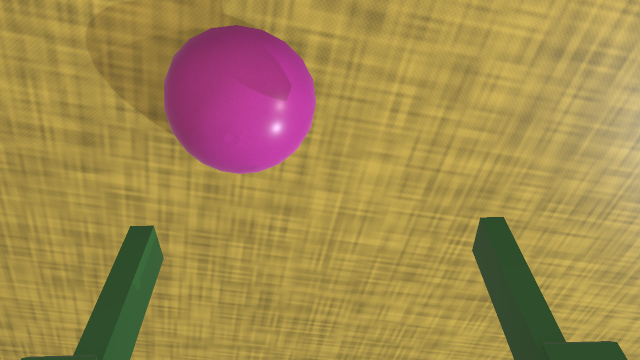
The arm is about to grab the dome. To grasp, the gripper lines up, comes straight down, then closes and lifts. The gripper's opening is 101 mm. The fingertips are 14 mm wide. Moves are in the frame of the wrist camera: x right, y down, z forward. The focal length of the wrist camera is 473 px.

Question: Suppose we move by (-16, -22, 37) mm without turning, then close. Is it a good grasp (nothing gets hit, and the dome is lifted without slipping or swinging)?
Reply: No.

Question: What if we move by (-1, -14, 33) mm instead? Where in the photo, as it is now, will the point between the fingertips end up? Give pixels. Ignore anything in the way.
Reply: (316, 187)

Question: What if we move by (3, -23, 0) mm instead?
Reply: (326, 163)
